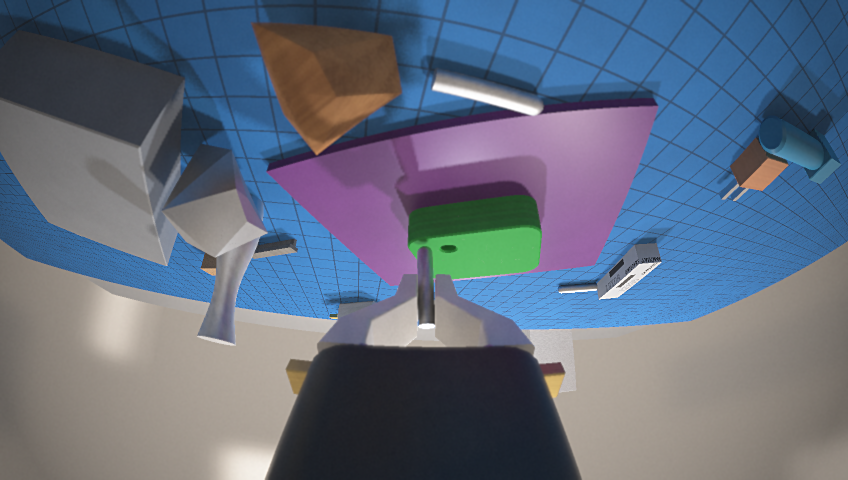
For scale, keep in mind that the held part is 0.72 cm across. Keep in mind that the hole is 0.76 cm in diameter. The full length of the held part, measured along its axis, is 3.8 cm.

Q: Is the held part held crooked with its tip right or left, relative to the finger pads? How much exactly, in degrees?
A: 2° left

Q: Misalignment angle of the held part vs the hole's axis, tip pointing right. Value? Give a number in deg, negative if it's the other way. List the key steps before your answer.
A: Tip at (424, 246)
30 mm back along its center line: (426, 308)
If it were straight, that would be at (423, 309)
The difference has a component of 2.9 px right
At about 2.33 px/mm, that's 2.9 / 2.33 = 1.2 mm
Its tail end leans asin(1.2 / 30) = 2° that way, so its tip points left
Answer: -2

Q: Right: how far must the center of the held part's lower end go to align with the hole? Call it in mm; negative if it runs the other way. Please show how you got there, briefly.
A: Tip at (424, 246), hole at (448, 248)
Gap along the axis ≈ 1.6 mm
Pushed straight in, it lands at (424, 243)
Its miss has a component of 23.8 px left
Scale that way ≈ 2.1 px/mm
Offset = 23.8 / 2.1 = 11.3 mm
Answer: 11.3

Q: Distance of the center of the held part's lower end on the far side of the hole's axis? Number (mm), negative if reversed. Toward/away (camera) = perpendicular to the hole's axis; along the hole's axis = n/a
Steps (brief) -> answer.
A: Tip at (424, 246), hole at (448, 248)
Gap along the axis ≈ 1.6 mm
Pushed straight in, it lands at (424, 243)
Its miss has a component of 5.3 px closer to the camera
Scale that way ≈ 0.92 px/mm
Offset = 5.3 / 0.92 = 5.8 mm
Answer: -5.8
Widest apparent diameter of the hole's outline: 16 px
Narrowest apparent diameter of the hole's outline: 7 px
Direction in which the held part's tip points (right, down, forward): [-0.03, -0.87, 0.49]
